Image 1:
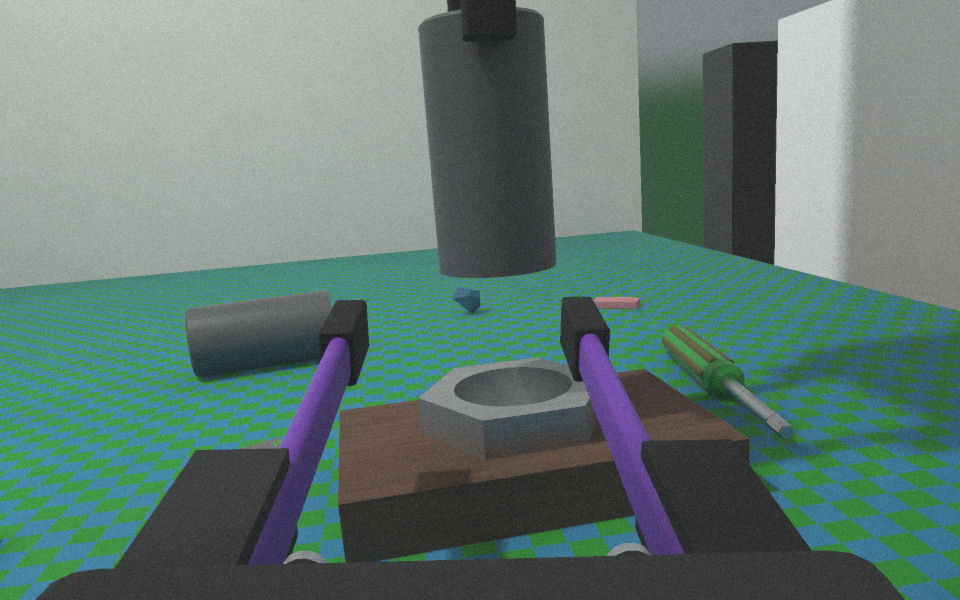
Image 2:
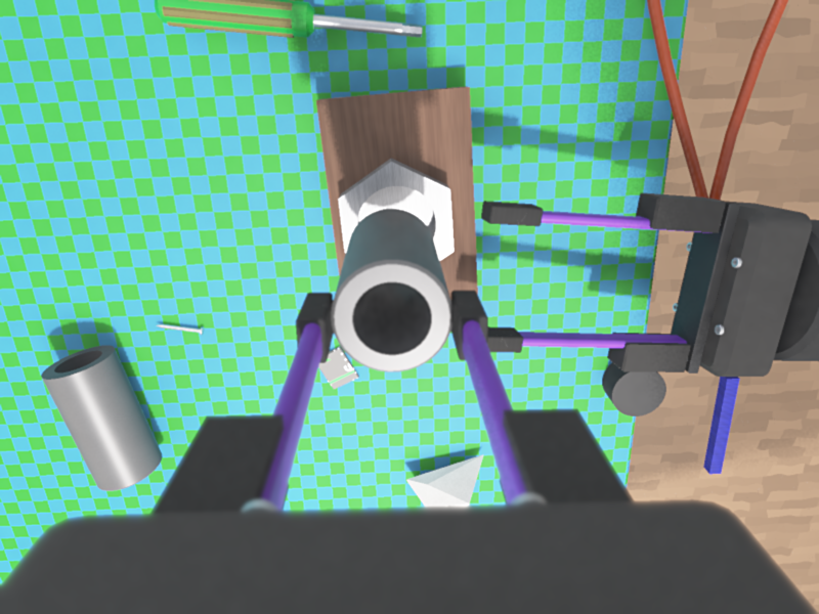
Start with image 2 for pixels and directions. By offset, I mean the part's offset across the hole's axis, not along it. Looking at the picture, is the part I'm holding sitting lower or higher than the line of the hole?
lower
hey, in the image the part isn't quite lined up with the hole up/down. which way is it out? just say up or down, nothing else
down
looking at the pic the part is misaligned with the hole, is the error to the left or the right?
to the left
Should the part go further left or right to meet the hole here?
right
